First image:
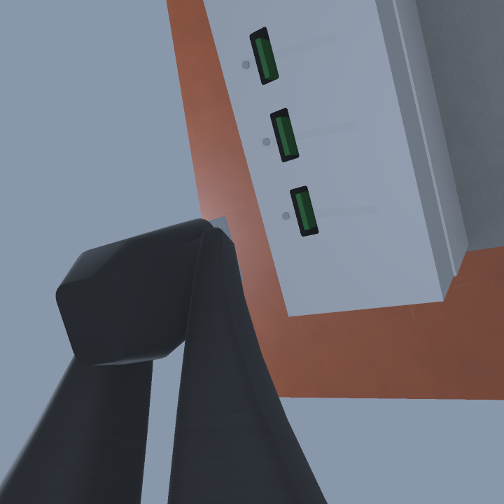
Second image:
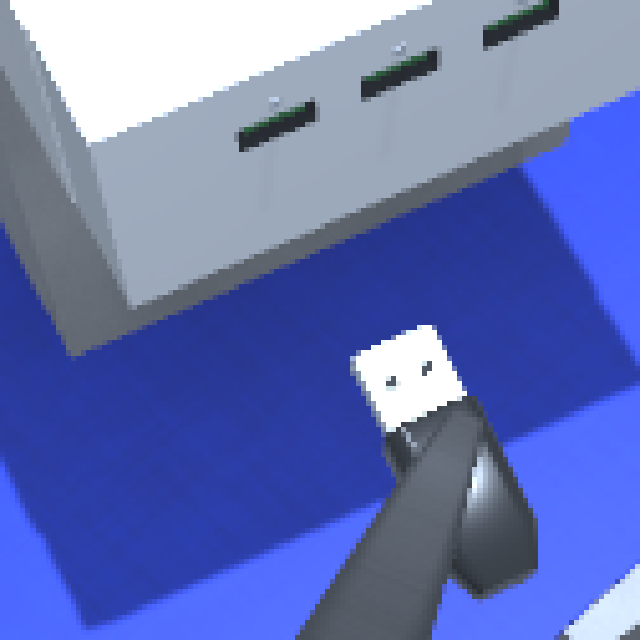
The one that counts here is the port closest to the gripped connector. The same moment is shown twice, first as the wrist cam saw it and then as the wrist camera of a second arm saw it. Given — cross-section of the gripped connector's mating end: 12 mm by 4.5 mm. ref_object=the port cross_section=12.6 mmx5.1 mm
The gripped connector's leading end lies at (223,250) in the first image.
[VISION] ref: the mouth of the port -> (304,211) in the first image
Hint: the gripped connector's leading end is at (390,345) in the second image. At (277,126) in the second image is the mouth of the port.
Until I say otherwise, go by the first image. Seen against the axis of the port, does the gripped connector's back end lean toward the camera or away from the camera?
Toward
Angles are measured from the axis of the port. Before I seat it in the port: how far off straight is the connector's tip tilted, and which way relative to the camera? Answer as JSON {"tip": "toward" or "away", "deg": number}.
{"tip": "away", "deg": 12}
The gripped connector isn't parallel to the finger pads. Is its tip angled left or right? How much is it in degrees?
0°
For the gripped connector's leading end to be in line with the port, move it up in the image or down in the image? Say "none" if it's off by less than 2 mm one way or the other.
none
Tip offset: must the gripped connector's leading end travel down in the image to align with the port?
No
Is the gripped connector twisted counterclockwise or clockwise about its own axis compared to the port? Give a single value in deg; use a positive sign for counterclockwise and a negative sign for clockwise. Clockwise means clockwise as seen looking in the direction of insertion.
0
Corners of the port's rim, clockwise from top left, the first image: (289,190), (306,185), (319,233), (301,237)
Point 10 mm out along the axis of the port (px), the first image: (287,218)
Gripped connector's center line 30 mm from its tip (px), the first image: (130,300)
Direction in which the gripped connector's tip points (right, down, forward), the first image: [0.30, -0.20, 0.93]
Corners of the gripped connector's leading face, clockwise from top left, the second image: (351,356), (430,322), (427,333), (350,367)
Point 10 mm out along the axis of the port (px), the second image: (306,178)
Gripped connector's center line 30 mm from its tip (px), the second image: (484,537)
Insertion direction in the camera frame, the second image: [-0.44, -0.84, 0.31]
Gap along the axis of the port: 39.2 mm
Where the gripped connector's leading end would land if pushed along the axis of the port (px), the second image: (270,132)
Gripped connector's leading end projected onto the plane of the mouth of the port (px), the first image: (308,215)
